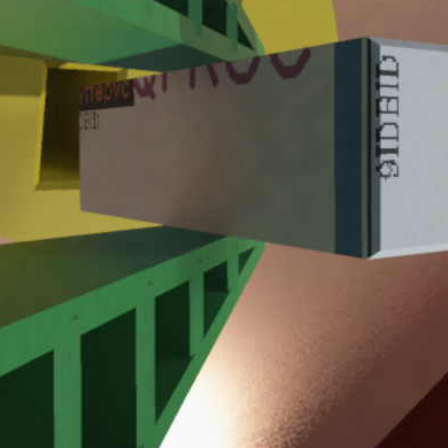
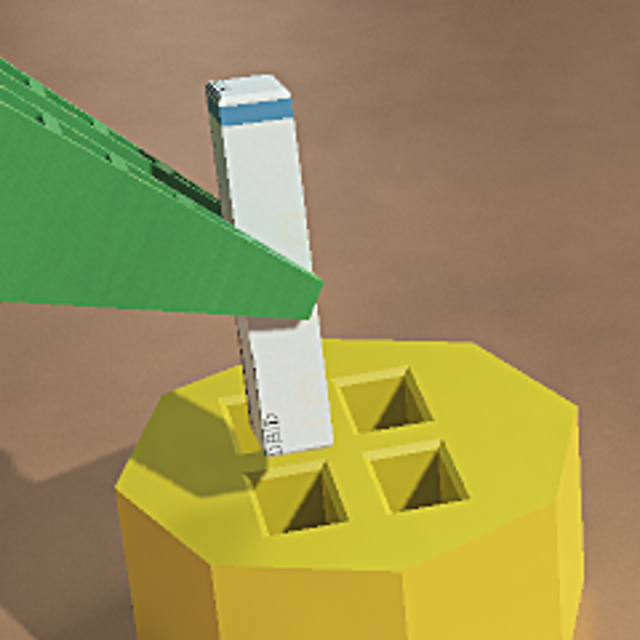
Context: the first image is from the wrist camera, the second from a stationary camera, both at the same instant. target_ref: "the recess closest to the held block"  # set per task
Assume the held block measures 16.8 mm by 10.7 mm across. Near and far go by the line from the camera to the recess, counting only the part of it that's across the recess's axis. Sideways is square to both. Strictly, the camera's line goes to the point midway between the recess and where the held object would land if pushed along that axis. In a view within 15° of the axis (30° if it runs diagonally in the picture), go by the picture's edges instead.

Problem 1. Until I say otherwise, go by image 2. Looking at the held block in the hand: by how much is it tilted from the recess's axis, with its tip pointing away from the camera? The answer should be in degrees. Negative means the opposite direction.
-13
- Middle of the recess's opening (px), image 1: (81, 127)
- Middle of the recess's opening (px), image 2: (295, 497)
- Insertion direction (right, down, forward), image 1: [-0.53, -0.24, 0.82]
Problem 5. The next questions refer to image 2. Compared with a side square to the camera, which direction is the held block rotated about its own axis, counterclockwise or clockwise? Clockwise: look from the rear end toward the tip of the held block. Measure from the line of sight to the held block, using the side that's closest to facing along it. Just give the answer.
Counterclockwise
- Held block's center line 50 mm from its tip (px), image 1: (367, 148)
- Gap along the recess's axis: 11.2 mm
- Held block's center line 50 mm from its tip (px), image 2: (251, 125)
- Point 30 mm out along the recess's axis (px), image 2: (276, 332)
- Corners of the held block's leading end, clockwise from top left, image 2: (255, 430), (313, 420), (329, 447), (269, 457)
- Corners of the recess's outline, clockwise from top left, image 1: (49, 68), (120, 72), (110, 181), (41, 183)
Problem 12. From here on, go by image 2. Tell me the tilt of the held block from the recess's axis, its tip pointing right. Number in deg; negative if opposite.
1
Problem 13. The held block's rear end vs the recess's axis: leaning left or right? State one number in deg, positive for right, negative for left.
-1
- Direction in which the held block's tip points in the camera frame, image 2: [0.08, 0.95, 0.29]
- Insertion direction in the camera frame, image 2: [0.03, 0.86, 0.51]
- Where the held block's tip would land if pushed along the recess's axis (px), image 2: (298, 499)
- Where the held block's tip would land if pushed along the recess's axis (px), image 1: (83, 132)
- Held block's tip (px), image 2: (291, 438)
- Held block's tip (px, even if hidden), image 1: (113, 149)
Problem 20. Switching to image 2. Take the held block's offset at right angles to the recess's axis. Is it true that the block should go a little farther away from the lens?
Yes
